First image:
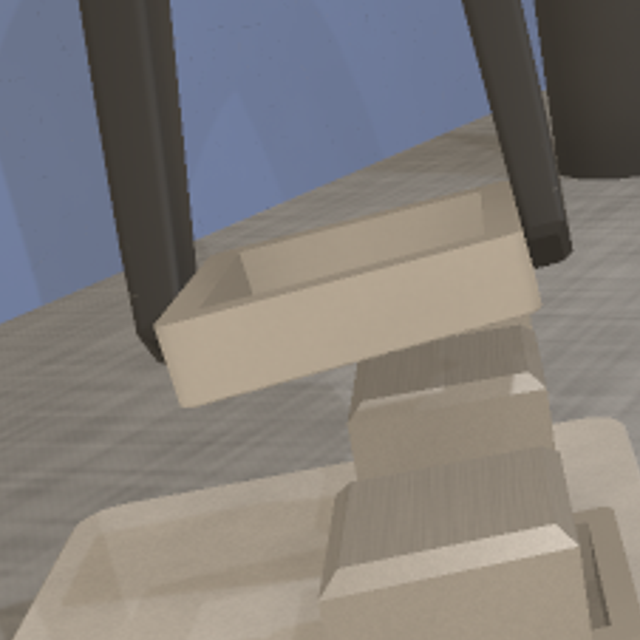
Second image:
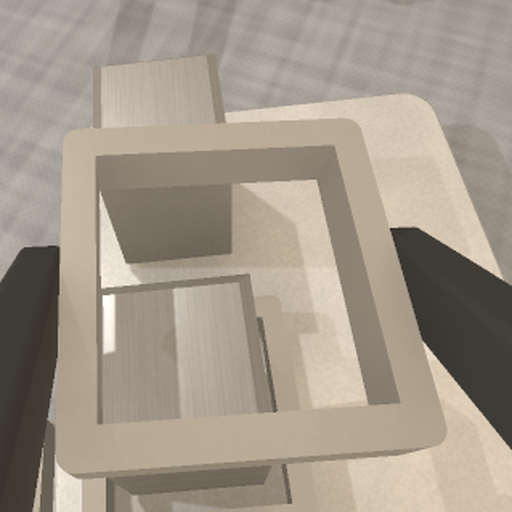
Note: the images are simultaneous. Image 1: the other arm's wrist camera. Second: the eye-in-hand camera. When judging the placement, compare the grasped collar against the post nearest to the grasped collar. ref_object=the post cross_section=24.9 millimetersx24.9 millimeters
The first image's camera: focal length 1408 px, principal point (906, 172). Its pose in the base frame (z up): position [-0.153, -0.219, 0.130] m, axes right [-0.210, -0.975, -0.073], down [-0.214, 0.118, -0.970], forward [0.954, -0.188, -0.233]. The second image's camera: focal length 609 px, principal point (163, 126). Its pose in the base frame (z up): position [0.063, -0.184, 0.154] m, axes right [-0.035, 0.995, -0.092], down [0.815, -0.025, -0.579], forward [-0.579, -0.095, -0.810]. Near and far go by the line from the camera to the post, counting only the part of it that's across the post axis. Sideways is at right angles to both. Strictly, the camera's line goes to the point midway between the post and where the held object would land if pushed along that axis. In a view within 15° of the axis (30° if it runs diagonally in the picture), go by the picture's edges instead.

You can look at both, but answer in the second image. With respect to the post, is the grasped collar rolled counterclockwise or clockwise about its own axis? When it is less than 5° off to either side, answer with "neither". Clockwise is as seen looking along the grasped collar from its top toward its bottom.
neither
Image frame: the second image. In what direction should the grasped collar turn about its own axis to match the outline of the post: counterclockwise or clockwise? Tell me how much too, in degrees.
0.0°
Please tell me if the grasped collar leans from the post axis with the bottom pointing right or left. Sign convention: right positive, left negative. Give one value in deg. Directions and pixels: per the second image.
-6.6
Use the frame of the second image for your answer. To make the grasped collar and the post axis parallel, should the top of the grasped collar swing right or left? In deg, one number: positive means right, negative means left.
-6.6
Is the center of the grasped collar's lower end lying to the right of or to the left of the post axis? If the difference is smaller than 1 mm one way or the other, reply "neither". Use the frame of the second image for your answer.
Right
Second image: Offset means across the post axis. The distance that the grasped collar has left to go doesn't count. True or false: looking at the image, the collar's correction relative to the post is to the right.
False
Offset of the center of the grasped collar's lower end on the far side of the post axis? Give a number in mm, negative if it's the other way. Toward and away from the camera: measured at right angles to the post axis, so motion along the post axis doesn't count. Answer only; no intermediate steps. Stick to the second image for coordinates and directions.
5
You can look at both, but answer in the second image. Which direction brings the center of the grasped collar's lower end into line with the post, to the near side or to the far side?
Near side
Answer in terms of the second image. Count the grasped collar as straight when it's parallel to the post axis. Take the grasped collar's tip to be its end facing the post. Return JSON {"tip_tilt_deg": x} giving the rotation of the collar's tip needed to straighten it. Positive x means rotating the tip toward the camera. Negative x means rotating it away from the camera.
{"tip_tilt_deg": 3.4}
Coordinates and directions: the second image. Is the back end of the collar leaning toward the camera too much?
Yes
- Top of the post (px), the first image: (446, 360)
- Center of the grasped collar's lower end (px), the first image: (376, 317)
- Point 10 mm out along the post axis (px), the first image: (435, 291)
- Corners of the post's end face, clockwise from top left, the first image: (369, 349), (520, 324), (528, 371), (362, 401)
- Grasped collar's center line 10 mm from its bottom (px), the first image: (354, 244)
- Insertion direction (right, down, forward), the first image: [0.07, 0.97, 0.23]
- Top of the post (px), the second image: (176, 359)
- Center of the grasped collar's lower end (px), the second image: (222, 292)
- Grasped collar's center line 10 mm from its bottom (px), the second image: (231, 266)
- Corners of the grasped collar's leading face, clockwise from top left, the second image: (70, 165), (338, 153), (416, 454), (65, 480)
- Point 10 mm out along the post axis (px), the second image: (170, 338)
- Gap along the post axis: 9 mm
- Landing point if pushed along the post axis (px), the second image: (223, 315)
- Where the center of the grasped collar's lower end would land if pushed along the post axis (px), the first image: (387, 384)
